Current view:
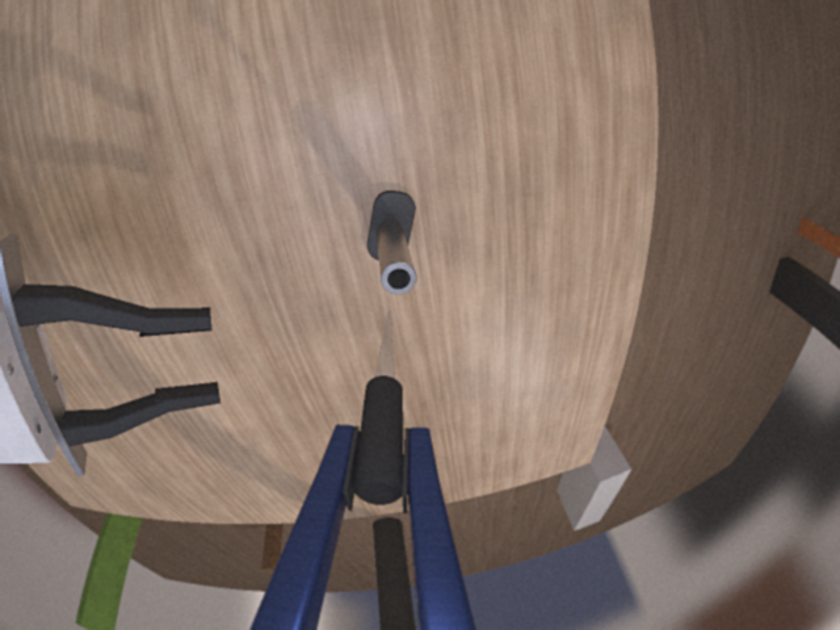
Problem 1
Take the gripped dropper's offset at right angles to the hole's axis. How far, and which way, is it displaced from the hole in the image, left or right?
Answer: 6.7 mm left

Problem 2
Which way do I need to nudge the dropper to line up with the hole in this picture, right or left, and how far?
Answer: Right, 6.7 mm

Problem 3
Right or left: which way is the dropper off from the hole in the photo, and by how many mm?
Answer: Left, 6.7 mm

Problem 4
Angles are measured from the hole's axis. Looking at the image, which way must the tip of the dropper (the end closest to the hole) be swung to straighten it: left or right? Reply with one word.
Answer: left

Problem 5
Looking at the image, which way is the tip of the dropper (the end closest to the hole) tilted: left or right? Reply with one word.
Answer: right

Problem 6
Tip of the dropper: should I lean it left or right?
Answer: Left.

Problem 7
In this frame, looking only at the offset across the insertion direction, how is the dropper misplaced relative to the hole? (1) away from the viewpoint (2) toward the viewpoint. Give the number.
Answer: 1

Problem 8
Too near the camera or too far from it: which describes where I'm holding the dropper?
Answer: Too far from it.

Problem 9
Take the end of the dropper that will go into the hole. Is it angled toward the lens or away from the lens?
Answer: Away from the lens
